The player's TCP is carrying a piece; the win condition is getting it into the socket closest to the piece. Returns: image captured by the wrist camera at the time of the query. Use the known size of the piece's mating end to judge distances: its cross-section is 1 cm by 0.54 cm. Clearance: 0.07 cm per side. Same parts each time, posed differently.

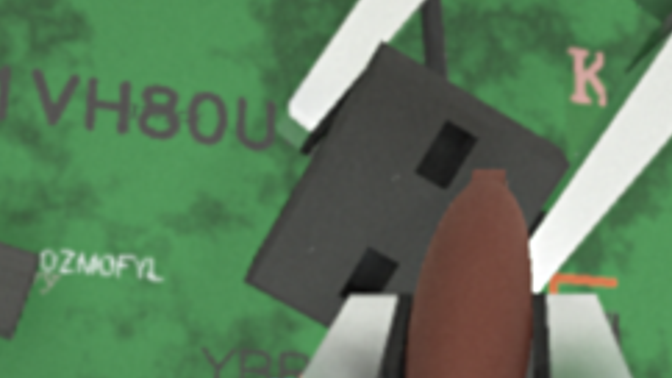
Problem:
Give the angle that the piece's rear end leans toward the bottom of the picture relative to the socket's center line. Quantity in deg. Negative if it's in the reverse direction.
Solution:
7
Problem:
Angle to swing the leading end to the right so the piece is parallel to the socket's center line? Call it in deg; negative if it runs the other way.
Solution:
-7
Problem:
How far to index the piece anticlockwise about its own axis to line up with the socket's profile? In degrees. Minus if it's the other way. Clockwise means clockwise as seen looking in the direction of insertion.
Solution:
-34
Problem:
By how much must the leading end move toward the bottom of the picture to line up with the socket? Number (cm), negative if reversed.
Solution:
-0.4
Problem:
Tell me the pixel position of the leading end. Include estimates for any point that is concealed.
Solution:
(490, 195)
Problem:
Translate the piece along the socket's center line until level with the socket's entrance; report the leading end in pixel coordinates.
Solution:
(486, 179)
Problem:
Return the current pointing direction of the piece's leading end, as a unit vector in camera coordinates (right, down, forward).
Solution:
[0.12, -0.41, 0.90]
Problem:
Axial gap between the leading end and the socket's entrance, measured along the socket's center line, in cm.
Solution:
Can't tell exactly when looking along the axis: probably 0 to 1.7 cm. A look from the side would settle it.

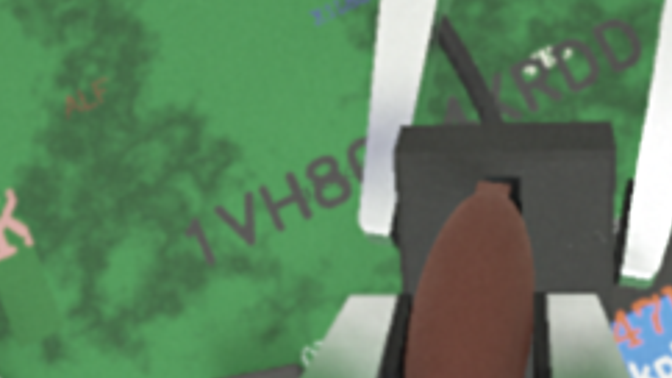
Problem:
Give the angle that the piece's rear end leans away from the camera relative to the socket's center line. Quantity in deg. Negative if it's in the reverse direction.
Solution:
-6
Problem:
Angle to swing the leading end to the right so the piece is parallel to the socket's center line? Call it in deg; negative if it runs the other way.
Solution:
-2
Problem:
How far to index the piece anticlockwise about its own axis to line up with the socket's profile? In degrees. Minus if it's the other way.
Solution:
7
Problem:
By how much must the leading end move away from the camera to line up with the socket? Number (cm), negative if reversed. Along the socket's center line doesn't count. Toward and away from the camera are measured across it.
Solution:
0.5
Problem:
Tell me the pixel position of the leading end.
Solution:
(491, 209)
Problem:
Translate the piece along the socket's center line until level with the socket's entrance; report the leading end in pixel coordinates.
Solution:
(493, 181)
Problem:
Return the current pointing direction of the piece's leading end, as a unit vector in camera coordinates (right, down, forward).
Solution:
[0.13, -0.36, 0.92]
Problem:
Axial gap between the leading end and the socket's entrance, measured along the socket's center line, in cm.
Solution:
1.2 cm

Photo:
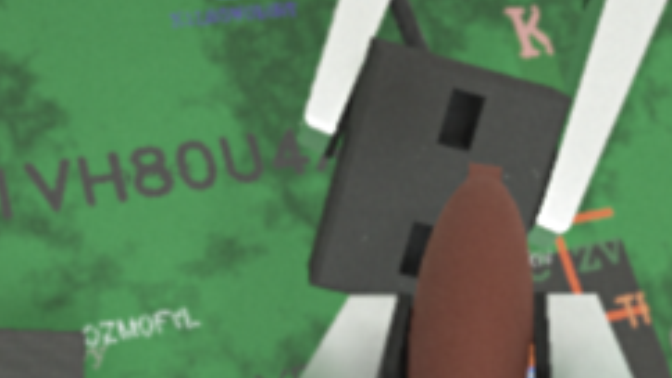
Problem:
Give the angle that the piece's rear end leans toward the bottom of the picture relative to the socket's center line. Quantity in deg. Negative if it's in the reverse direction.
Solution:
9
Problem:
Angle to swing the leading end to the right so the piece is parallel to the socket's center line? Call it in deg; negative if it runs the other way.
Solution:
-12
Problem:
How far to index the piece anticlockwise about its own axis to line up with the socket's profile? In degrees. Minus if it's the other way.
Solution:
-10
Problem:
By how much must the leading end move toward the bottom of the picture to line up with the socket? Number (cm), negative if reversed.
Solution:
-0.7
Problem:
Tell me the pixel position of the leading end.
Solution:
(482, 190)
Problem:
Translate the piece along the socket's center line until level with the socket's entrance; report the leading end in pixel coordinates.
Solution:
(454, 155)
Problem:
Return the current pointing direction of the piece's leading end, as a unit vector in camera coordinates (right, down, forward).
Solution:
[0.09, -0.43, 0.90]
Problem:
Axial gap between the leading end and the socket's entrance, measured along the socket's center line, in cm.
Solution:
Can't tell exactly when looking along the axis: probably 1.4 to 3.7 cm. A look from the side would settle it.

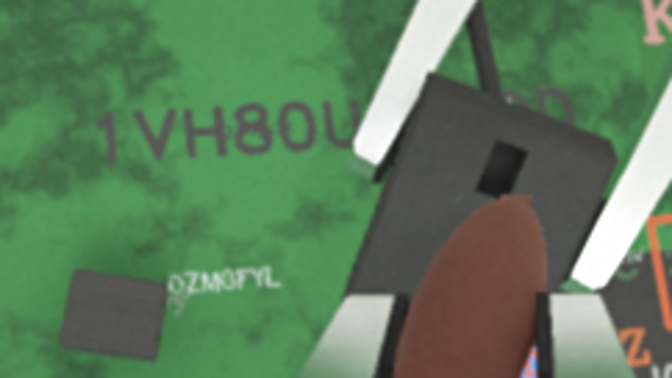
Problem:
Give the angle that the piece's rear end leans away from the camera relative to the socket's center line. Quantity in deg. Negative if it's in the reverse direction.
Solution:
-4
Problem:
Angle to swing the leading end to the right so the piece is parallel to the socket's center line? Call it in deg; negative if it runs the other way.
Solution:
-9
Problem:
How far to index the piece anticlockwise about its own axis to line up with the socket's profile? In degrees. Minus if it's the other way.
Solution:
-23
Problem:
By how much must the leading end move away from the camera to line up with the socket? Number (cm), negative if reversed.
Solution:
-0.1
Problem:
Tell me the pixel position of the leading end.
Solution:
(518, 222)
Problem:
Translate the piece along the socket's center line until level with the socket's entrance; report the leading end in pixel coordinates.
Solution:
(514, 173)
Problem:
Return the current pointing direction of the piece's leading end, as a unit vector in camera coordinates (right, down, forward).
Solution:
[0.22, -0.31, 0.92]
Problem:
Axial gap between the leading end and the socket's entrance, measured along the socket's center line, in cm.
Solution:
2.7 cm

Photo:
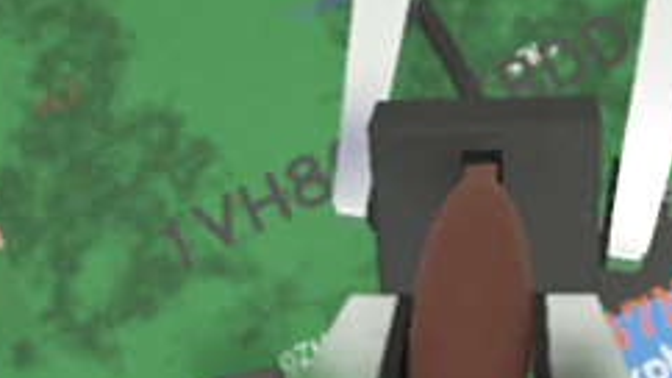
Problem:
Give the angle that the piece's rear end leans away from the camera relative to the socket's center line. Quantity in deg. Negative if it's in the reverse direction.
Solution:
0
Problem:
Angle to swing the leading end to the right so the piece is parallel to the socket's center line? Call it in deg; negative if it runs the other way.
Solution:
0
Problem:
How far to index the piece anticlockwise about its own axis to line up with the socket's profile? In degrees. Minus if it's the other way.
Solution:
0
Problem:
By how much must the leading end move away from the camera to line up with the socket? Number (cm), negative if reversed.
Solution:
0.0
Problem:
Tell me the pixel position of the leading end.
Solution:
(482, 190)
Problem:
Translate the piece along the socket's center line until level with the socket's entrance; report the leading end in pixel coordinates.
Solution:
(482, 180)
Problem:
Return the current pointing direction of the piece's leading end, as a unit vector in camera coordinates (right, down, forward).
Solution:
[0.09, -0.43, 0.90]
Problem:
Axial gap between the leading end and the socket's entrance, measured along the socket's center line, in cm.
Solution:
0.5 cm

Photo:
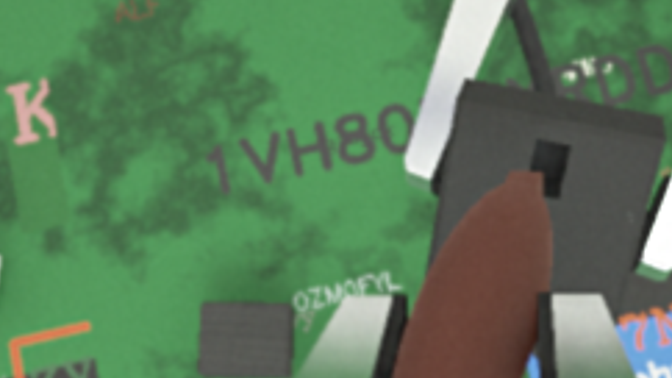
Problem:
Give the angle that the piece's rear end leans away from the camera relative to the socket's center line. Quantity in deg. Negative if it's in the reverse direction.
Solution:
0
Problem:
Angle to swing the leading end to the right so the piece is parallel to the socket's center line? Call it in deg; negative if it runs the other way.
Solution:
-5
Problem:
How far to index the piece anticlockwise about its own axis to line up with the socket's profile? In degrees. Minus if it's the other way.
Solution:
-12
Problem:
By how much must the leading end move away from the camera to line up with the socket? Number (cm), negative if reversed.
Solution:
0.4
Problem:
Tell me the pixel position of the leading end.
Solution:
(527, 198)
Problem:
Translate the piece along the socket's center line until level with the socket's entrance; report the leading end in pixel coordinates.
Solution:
(536, 147)
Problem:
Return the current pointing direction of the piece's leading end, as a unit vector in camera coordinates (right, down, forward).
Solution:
[0.25, -0.40, 0.88]
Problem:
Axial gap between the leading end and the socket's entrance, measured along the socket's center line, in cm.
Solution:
2.6 cm

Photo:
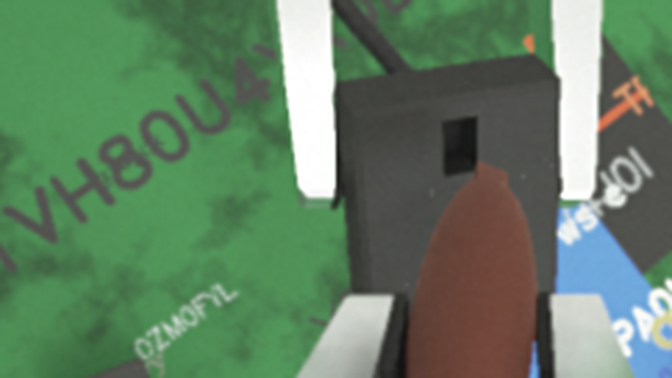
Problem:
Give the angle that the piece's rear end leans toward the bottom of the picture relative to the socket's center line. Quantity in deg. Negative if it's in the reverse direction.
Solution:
-4
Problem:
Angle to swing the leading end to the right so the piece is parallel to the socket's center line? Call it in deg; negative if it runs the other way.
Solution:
-21
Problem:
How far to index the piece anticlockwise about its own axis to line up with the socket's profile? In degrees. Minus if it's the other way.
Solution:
24
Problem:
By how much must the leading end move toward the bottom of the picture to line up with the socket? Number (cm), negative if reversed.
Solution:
0.0
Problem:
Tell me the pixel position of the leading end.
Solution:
(482, 190)
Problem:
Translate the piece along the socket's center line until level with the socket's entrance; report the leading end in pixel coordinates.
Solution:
(449, 148)
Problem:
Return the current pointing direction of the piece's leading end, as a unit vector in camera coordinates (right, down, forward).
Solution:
[0.09, -0.43, 0.90]
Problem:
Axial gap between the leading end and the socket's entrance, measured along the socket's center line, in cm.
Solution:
1.8 cm
